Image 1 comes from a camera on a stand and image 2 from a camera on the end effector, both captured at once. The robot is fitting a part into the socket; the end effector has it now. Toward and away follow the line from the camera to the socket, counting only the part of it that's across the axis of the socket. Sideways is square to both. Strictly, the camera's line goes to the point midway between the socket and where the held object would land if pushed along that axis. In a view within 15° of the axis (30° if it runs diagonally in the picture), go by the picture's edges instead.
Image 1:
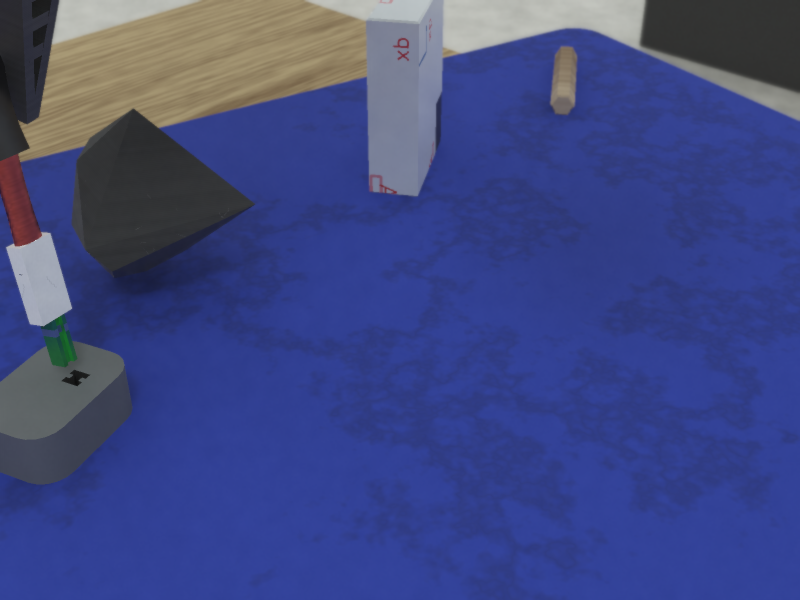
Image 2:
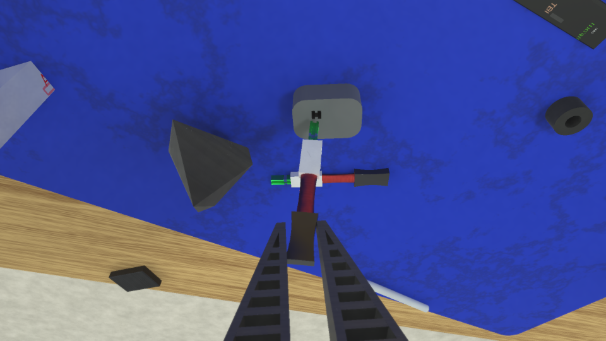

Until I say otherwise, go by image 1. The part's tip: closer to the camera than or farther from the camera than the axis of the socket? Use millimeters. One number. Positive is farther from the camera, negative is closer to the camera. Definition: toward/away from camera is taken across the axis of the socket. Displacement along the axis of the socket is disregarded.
3.1
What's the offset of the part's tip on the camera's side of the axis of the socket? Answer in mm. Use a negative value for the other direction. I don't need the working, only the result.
-3.1
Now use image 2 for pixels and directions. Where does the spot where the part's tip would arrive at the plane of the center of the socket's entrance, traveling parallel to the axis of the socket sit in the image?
[314, 120]
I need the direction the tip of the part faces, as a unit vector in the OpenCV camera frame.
[0.10, -0.81, 0.58]
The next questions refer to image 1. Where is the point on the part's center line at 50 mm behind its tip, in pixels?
[4, 160]
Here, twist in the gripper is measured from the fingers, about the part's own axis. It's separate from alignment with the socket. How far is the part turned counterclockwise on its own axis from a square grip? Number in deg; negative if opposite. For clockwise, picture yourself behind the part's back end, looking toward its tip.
2
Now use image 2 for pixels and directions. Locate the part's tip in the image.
[314, 123]
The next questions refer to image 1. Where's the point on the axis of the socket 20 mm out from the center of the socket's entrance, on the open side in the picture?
[60, 308]
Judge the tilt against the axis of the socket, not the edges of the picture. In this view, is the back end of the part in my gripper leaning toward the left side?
Yes
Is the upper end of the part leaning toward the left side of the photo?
Yes
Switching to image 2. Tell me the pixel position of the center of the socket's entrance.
[316, 114]
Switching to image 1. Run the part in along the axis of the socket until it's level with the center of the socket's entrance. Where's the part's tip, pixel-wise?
[67, 371]
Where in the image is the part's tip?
[65, 362]
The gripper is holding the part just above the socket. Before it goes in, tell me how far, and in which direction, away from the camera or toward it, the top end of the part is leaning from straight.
11 degrees, away from the camera
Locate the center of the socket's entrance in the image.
[75, 377]
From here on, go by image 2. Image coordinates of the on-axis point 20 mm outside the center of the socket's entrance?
[316, 140]
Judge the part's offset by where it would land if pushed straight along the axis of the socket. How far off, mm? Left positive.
1.0 mm
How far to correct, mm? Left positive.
-1.0 mm
